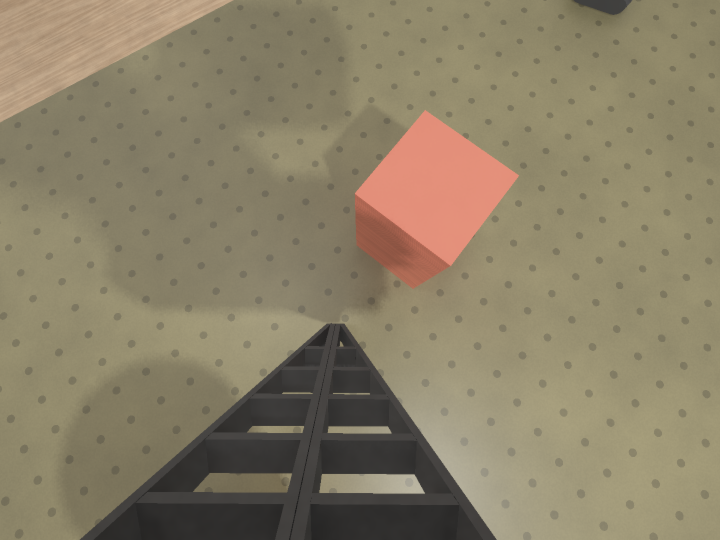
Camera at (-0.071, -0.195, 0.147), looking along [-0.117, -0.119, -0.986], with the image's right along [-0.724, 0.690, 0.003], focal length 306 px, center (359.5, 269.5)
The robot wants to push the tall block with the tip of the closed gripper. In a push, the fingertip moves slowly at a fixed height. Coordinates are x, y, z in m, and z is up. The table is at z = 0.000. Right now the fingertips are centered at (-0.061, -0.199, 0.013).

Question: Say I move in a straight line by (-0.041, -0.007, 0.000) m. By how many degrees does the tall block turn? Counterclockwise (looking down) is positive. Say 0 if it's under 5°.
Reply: 0

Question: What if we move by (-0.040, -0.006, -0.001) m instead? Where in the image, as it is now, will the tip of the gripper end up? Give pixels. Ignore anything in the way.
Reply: (392, 258)
